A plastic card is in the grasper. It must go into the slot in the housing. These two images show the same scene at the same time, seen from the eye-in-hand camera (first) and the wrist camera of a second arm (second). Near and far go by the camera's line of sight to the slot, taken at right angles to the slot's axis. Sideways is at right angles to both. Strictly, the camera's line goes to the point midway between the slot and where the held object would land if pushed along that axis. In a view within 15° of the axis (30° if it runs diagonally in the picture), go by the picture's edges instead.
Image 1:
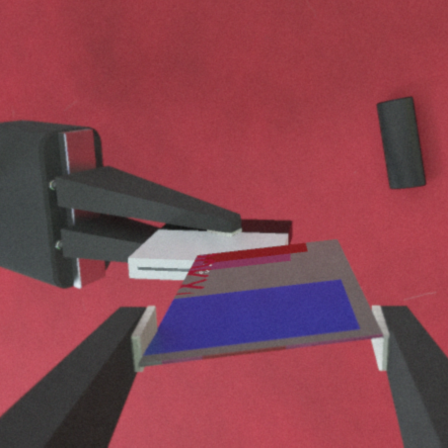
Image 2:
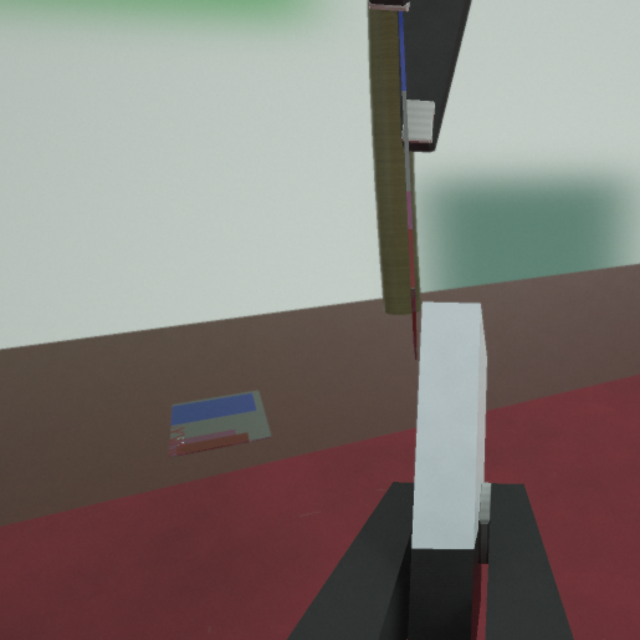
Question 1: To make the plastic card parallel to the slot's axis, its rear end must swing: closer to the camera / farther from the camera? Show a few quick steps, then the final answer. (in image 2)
Tip at (414, 330)
50 mm back along its center line: (406, 147)
If it were straight, that would be at (423, 134)
The difference has a component of 12.4 px farther from the camera
At about 1.77 px/mm, that's 12.4 / 1.77 = 7.0 mm
Its rear end leans asin(7.0 / 50) = 8° that way, so its tip points closer to the camera
Final answer: Closer
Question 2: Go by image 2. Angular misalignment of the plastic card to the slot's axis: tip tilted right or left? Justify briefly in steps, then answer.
Tip at (414, 330)
50 mm back along its center line: (406, 147)
If it were straight, that would be at (423, 134)
The difference has a component of 17.5 px left
At about 3.97 px/mm, that's 17.5 / 3.97 = 4.4 mm
Its rear end leans asin(4.4 / 50) = 5° that way, so its tip points right
Final answer: Right
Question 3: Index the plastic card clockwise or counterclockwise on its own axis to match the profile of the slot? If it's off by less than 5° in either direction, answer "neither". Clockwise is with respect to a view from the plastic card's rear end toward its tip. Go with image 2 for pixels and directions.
Clockwise
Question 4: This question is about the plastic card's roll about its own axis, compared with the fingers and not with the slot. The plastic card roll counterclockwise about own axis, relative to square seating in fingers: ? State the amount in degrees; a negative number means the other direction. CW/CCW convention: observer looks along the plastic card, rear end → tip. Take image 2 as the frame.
6
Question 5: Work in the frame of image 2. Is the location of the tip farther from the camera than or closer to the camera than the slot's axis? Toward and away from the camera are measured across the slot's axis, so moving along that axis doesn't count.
Farther
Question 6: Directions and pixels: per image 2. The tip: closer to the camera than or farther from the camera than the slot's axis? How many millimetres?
Farther, 28.7 mm
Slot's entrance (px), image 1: (202, 270)
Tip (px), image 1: (267, 248)
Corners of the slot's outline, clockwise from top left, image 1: (139, 266), (267, 271), (267, 275), (139, 270)
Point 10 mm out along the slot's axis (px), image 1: (195, 281)
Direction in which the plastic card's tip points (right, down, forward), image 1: [-0.05, -0.13, 0.99]
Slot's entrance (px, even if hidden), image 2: (462, 336)
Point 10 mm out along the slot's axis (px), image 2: (464, 286)
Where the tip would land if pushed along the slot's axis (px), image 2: (413, 354)
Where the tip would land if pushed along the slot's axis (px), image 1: (269, 242)
